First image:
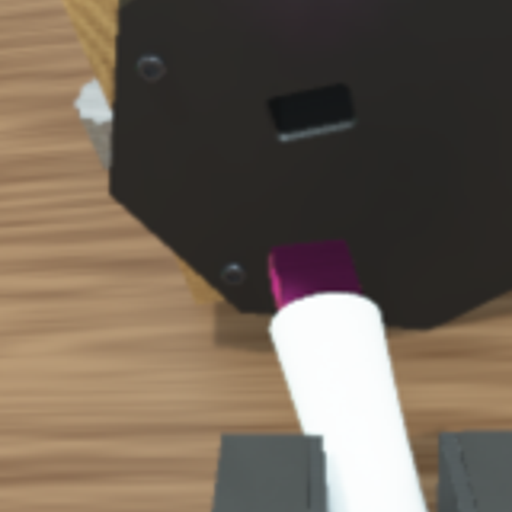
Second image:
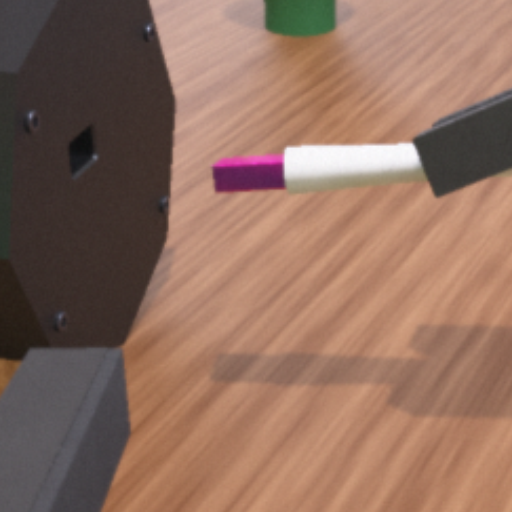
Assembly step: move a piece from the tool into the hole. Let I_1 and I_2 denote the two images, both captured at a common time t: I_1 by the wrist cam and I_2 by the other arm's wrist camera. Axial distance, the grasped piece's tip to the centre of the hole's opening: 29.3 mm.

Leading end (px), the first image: x=308, y=258
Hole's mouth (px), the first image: x=311, y=112
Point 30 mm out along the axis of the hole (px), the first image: x=314, y=249
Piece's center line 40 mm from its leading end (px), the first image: x=362, y=460
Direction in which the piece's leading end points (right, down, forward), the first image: [-0.16, -0.67, 0.72]
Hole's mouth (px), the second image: x=83, y=151
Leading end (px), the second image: x=217, y=175
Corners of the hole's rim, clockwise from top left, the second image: x=68, y=145, x=93, y=124, x=97, y=156, x=73, y=178
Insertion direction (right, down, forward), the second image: [-0.98, -0.11, 0.18]
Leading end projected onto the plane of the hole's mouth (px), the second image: x=81, y=162
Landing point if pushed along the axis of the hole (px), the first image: x=306, y=124
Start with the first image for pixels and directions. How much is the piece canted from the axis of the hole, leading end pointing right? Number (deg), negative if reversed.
-9
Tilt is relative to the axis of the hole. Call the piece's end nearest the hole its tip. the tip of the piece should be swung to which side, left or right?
right
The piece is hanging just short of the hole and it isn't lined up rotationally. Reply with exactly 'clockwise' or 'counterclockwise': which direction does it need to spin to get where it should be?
counterclockwise
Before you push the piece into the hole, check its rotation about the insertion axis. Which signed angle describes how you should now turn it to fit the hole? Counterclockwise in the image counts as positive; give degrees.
+14°
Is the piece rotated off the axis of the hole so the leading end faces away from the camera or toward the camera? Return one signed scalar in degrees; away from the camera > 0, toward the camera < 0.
7
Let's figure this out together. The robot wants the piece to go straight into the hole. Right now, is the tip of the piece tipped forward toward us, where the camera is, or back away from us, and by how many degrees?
Back away from us, 7 degrees.
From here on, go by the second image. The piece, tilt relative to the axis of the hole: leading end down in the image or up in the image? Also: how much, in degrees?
Down, 9°
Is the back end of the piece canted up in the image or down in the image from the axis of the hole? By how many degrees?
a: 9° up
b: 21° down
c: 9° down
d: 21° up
a
